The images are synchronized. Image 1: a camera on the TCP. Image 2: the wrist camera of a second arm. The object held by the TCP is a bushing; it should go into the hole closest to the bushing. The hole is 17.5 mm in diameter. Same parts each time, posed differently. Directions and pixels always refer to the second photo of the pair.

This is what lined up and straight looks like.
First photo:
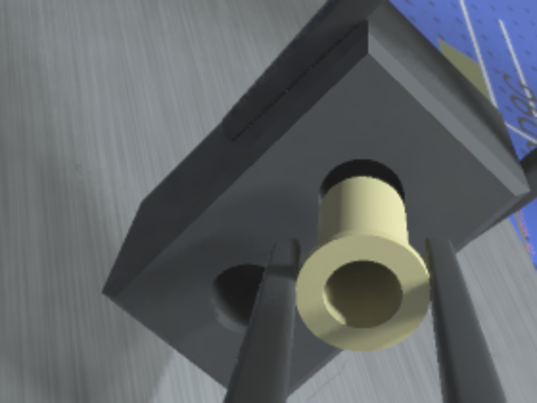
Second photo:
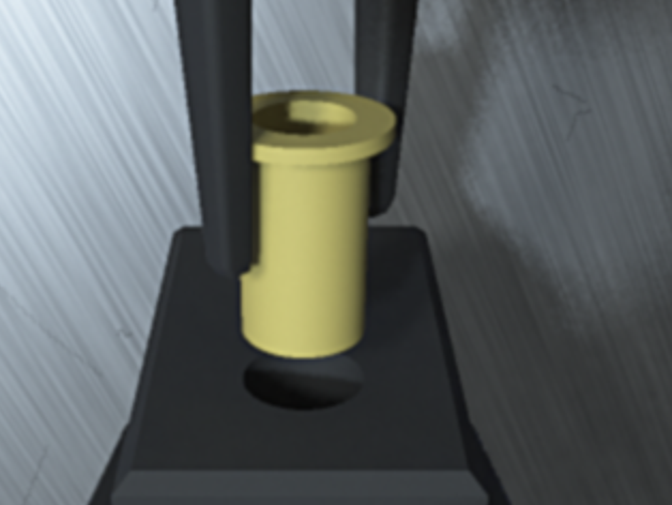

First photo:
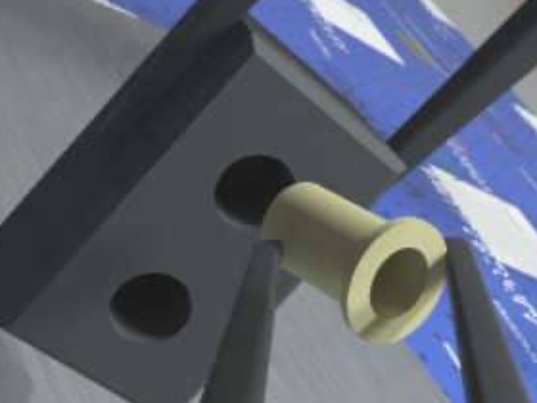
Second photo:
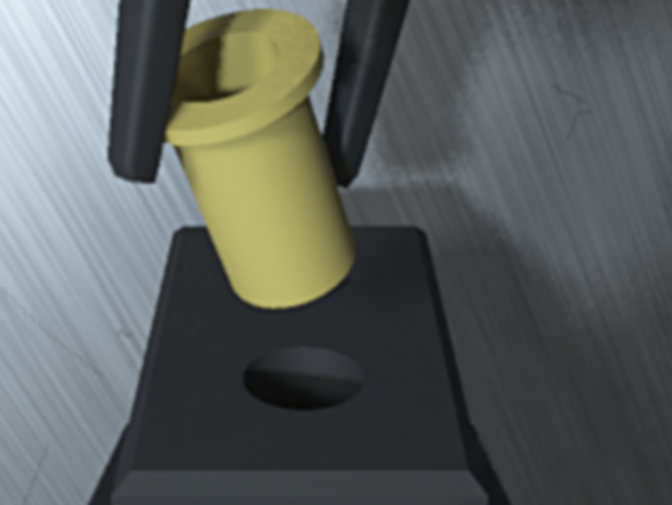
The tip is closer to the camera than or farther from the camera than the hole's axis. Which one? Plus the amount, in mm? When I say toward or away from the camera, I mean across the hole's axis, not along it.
closer, 4.2 mm

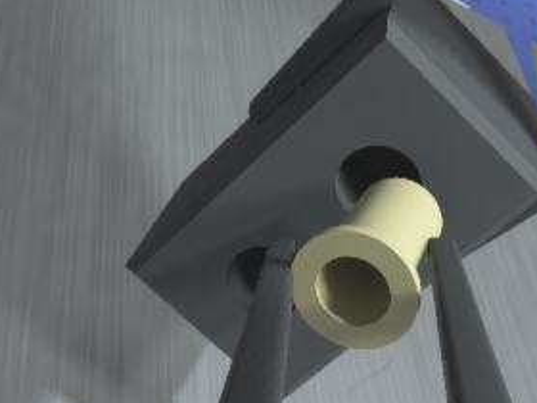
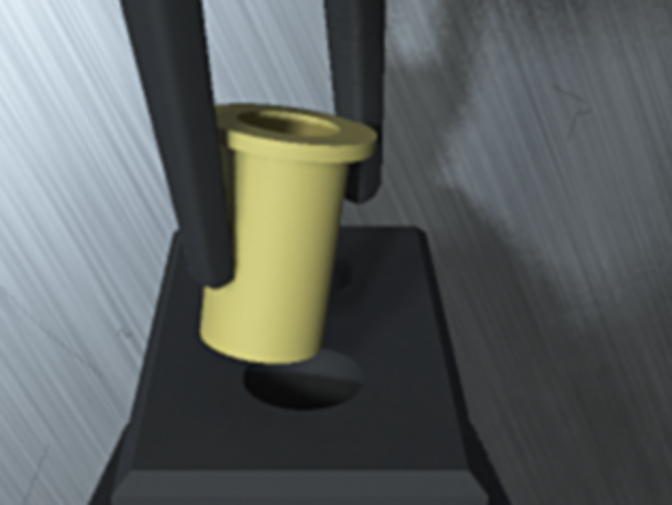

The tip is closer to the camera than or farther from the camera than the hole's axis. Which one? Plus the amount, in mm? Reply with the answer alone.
closer, 0.9 mm

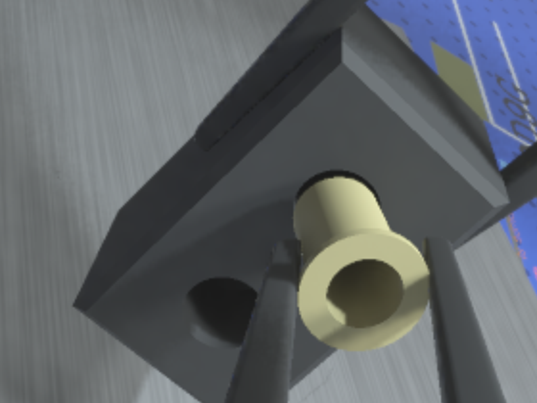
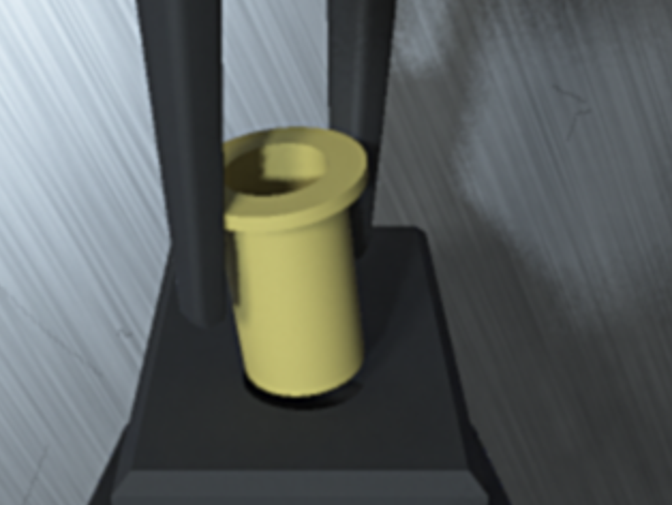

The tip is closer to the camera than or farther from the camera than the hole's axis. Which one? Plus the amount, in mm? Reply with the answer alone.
farther, 0.1 mm
